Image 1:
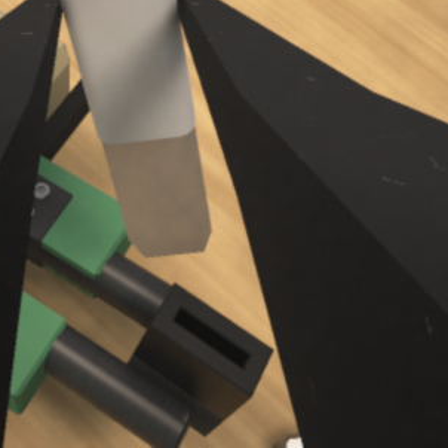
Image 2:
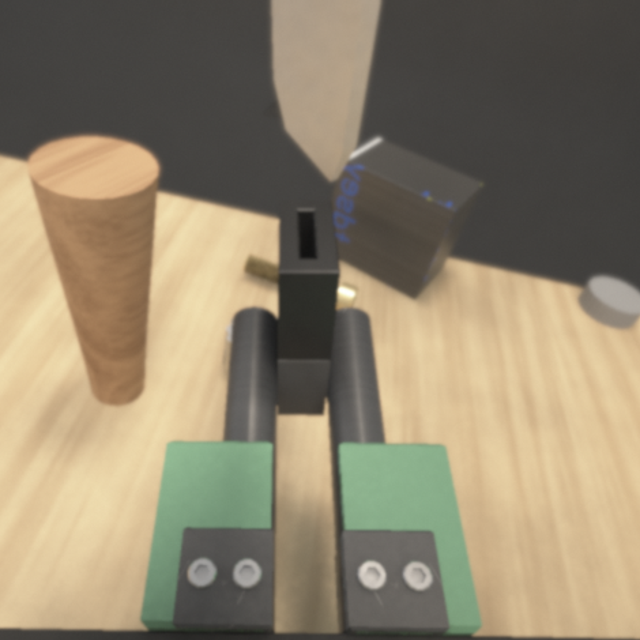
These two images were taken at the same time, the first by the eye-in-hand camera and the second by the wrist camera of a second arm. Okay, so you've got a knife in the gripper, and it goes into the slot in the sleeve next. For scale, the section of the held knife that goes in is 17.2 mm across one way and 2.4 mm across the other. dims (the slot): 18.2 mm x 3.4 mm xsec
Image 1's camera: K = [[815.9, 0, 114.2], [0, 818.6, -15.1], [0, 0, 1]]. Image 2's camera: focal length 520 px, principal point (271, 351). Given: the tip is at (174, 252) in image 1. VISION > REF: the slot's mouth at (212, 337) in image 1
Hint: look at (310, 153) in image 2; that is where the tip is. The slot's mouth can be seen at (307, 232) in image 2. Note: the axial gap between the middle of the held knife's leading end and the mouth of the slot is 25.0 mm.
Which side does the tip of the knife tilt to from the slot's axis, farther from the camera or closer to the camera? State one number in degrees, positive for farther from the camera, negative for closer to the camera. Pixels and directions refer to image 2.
21
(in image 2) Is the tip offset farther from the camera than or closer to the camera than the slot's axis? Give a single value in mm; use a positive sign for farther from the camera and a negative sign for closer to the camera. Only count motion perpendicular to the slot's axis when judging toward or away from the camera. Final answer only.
-16.5
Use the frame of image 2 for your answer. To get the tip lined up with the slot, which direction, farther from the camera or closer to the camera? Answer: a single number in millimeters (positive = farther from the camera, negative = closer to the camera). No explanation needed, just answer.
16.5
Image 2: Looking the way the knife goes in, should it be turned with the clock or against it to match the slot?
With it
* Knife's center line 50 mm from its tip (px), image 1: (139, 90)
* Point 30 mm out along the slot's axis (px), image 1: (246, 294)
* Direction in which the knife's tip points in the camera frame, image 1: [0.17, 0.76, 0.62]
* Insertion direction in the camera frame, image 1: [-0.14, 0.62, 0.77]
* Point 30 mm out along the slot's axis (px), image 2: (315, 80)
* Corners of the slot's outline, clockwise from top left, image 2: (298, 209), (313, 209), (317, 258), (300, 258)
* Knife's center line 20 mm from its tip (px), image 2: (318, 30)
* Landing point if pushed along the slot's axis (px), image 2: (304, 281)
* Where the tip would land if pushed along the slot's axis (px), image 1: (153, 291)
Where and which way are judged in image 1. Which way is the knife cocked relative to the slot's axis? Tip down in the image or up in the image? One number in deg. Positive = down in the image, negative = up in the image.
12
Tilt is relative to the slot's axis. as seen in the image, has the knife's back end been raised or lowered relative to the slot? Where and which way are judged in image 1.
it's been raised.
